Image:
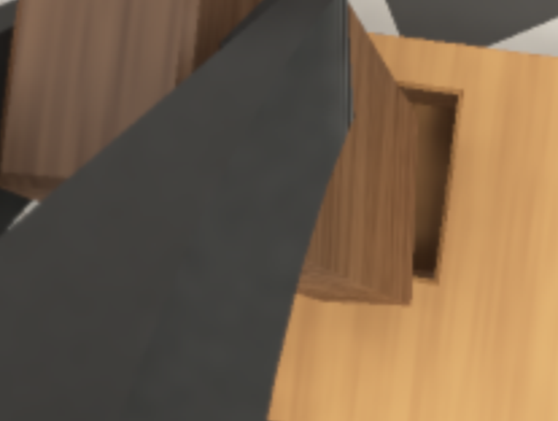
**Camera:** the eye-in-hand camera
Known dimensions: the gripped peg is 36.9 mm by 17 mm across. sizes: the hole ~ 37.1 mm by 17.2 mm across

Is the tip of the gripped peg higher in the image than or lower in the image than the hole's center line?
lower
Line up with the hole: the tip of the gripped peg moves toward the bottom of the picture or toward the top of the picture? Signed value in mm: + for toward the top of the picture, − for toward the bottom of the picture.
6
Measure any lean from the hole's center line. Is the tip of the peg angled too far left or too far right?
Too far right
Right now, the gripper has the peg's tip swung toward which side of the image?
Right
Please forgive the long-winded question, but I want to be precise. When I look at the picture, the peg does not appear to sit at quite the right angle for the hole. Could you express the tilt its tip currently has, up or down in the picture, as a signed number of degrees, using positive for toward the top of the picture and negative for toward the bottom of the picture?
-7°
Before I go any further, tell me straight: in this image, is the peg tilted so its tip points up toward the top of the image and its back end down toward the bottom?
No
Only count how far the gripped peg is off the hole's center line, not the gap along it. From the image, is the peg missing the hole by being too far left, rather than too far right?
Yes
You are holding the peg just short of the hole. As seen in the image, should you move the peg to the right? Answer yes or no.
Yes
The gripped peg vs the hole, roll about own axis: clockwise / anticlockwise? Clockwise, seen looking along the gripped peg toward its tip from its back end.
anticlockwise
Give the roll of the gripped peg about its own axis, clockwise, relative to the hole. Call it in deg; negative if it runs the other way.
-6
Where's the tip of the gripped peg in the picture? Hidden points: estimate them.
(371, 209)
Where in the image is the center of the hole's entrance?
(402, 180)
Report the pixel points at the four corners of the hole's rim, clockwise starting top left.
(373, 82), (458, 93), (434, 279), (347, 266)
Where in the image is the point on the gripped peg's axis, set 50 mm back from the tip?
(318, 165)
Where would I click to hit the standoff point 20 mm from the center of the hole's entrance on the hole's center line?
(389, 175)
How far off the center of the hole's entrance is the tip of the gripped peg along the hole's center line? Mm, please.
Hard to tell from nearly end-on: probably 0 to 16 mm. A look from the side would settle it.
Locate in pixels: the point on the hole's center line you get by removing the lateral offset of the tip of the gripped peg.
(400, 179)
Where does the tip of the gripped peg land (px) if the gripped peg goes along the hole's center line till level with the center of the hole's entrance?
(374, 210)
